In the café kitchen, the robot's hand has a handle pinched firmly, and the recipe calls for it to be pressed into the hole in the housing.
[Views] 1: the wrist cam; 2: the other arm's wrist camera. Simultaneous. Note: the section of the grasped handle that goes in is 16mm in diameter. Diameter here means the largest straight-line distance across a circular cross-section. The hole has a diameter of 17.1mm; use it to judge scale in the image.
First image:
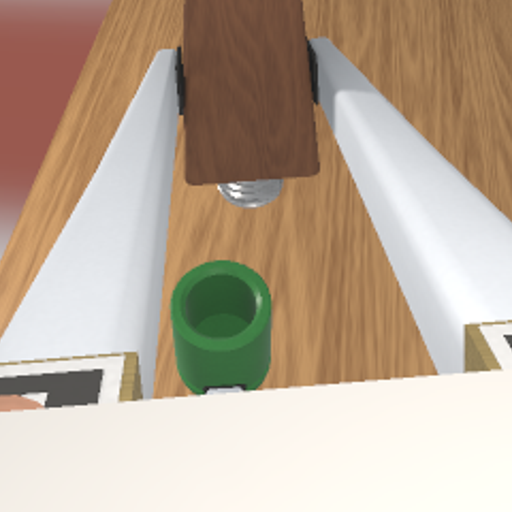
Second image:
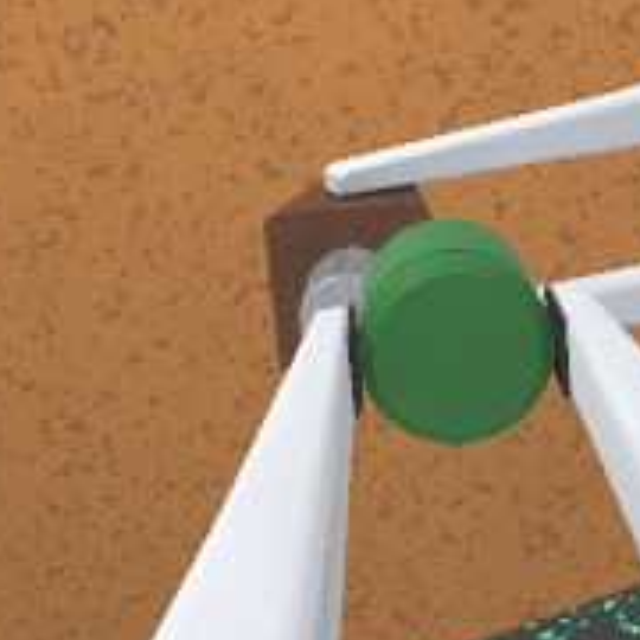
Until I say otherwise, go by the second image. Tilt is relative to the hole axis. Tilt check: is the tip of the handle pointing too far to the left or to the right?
left
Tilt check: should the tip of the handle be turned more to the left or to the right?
right
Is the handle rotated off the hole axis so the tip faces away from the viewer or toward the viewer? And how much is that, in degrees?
Away, 2 degrees
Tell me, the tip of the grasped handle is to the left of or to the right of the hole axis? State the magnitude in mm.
Left, 15 mm
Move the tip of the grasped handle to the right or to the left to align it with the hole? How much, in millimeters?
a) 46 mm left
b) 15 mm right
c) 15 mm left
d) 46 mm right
b
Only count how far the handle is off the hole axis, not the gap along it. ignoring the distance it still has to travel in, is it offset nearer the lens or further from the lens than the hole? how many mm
further from the lens, 9 mm
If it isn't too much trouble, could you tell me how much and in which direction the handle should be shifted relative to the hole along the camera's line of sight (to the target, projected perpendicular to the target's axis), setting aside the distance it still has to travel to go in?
9 mm toward the camera
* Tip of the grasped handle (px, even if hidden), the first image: (250, 182)
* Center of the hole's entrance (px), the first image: (220, 302)
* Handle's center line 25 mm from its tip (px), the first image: (246, 107)
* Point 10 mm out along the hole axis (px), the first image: (219, 276)
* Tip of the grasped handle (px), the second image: (347, 321)
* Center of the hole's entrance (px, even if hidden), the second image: (447, 302)
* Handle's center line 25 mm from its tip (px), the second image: (356, 277)
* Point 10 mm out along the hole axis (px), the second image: (443, 283)
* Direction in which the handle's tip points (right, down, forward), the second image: [0.02, 0.26, -0.97]
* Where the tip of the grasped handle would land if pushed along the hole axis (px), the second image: (343, 369)
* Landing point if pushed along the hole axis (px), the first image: (251, 246)
